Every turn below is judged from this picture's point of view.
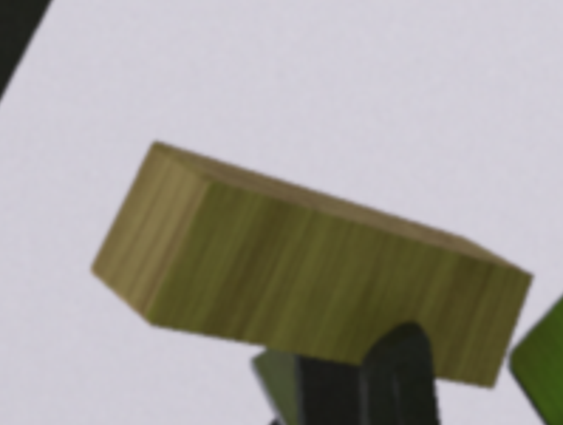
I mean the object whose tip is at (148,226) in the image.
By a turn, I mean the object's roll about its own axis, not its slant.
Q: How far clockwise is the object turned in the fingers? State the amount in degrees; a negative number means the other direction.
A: -21
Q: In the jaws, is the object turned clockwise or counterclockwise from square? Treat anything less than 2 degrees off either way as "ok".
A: counterclockwise
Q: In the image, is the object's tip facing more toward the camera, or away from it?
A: toward
